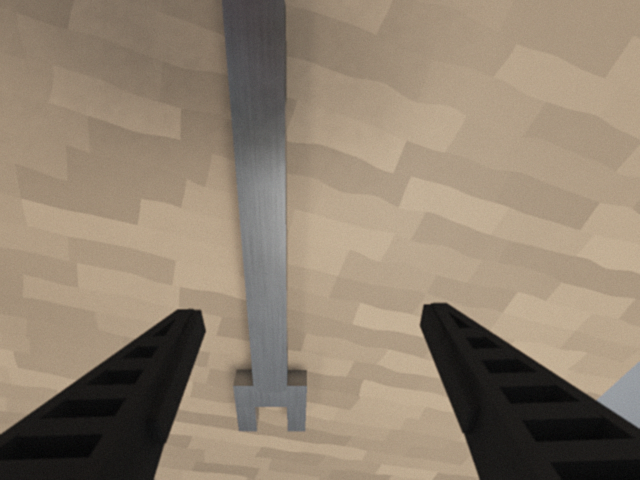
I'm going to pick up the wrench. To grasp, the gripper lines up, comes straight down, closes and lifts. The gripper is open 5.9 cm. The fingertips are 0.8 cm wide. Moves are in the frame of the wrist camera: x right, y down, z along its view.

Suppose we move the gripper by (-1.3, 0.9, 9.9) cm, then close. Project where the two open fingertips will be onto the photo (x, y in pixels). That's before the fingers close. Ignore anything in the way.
(240, 294) and (345, 292)

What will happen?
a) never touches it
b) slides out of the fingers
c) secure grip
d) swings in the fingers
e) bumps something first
c

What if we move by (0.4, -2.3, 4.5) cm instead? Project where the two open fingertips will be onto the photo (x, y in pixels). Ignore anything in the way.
(251, 236) and (396, 233)

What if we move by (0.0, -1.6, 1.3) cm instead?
(219, 257) and (408, 253)

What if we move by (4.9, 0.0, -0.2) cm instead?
(389, 321) and (608, 316)
